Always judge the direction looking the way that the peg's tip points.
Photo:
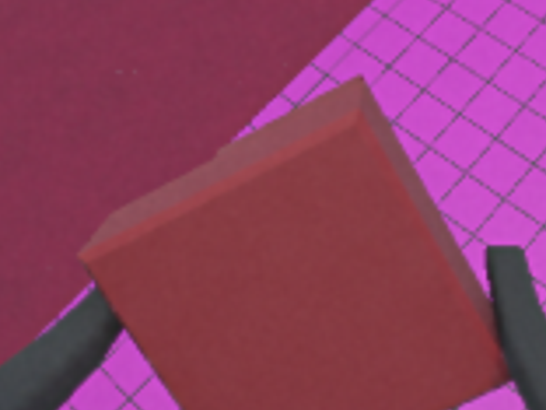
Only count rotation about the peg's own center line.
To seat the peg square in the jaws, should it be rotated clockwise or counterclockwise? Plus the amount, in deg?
clockwise, 29°
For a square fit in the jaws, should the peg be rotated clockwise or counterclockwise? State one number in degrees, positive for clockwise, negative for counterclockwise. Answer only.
+29
